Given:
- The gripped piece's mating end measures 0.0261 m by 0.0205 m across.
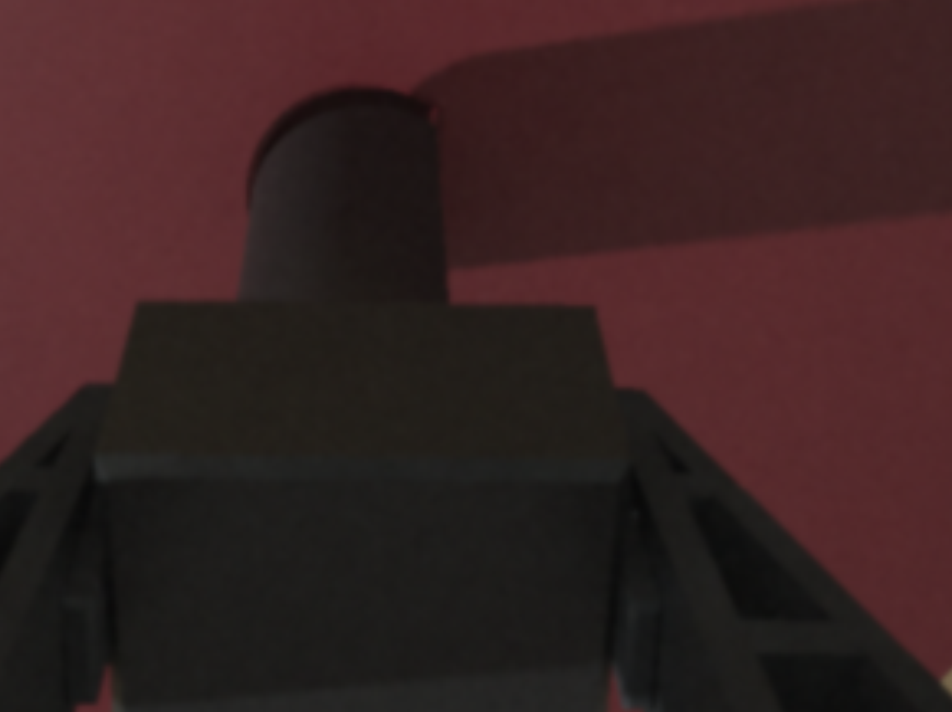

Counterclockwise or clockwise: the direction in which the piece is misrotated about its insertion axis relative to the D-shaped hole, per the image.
counterclockwise

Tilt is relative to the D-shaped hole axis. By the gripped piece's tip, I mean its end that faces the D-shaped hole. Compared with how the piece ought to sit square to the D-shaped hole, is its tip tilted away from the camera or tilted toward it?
Toward it

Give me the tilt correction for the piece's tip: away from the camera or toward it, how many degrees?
Away from the camera, 7°

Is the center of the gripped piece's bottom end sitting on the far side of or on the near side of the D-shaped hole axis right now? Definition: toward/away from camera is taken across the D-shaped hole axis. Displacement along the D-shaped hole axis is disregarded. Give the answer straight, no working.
Near side

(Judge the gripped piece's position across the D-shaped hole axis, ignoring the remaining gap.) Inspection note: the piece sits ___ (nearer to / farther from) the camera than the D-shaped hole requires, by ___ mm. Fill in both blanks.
Nearer to, 2 mm

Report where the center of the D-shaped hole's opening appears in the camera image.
[365, 195]

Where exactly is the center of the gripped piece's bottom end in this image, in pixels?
[367, 203]

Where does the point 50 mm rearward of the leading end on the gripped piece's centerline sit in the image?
[362, 536]

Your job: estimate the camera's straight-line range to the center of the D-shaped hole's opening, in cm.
16.9 cm

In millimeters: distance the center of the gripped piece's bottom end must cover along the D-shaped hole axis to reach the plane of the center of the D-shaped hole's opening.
6 mm

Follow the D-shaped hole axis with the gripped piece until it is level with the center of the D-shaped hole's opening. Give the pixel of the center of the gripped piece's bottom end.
[367, 183]

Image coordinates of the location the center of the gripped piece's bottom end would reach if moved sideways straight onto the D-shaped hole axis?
[365, 216]
